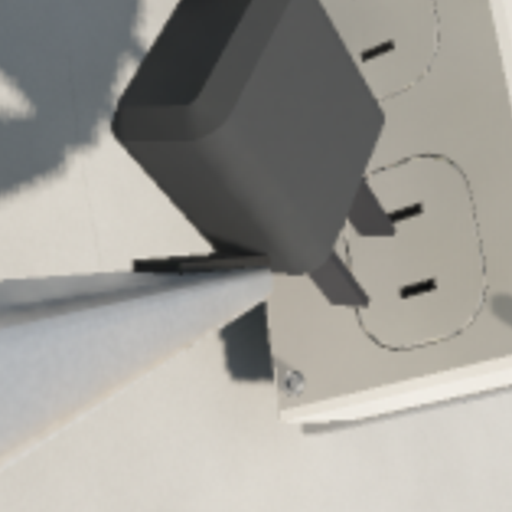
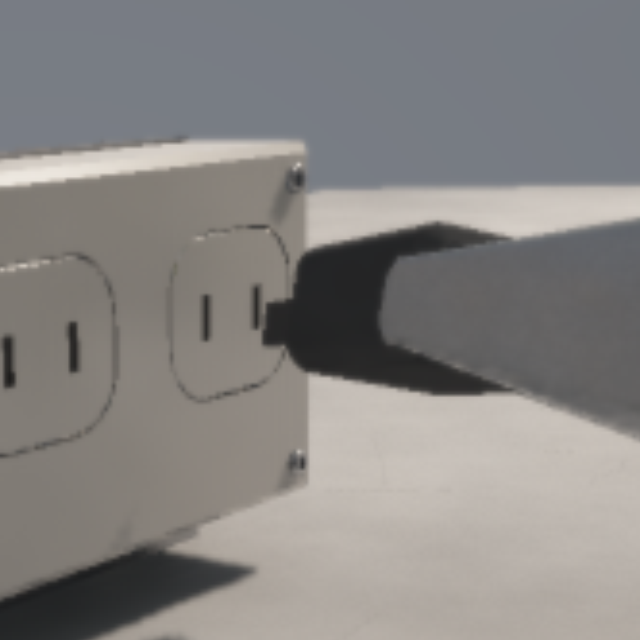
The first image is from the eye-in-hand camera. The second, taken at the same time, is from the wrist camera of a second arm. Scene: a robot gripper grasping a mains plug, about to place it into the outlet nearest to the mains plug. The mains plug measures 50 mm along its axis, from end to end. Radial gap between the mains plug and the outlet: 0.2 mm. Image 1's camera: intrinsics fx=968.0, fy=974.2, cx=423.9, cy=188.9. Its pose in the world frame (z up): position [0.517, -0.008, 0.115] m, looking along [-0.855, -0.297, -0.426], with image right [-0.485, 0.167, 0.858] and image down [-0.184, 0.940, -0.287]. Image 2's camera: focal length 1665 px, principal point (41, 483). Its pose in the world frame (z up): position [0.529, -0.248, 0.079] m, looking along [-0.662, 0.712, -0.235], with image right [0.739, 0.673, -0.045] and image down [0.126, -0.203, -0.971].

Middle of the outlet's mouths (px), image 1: (411, 250)
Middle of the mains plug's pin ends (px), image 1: (365, 267)
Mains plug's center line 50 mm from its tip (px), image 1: (197, 31)
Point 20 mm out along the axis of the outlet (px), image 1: (342, 232)
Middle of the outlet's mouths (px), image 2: (232, 312)
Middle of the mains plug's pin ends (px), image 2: (304, 332)
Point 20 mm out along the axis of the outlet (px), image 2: (347, 320)
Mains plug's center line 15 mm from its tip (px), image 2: (360, 325)
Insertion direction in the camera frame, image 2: [-0.74, -0.13, 0.66]
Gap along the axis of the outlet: 10.5 mm
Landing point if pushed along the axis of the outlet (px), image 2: (245, 327)
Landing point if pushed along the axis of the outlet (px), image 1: (400, 275)

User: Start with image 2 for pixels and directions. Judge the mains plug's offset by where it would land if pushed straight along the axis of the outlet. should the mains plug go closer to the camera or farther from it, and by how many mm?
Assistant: closer to the camera, 3.8 mm

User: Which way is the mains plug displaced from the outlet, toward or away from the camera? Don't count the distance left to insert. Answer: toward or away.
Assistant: away

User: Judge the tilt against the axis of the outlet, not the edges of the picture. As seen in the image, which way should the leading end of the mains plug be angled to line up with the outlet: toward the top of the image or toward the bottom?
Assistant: top

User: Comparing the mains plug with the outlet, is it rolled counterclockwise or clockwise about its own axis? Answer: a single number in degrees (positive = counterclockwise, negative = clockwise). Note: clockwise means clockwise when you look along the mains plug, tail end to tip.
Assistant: -17

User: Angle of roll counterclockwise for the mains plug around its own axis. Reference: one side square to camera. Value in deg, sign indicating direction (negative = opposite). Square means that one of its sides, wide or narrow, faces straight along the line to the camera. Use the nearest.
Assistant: -15

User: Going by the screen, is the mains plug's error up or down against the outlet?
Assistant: The error is down on the screen.

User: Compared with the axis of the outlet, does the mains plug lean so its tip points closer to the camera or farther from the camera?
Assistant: Farther

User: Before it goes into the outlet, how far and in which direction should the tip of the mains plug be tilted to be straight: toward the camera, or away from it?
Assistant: 26° toward the camera

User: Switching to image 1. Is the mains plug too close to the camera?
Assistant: No.

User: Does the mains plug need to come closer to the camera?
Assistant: Yes.
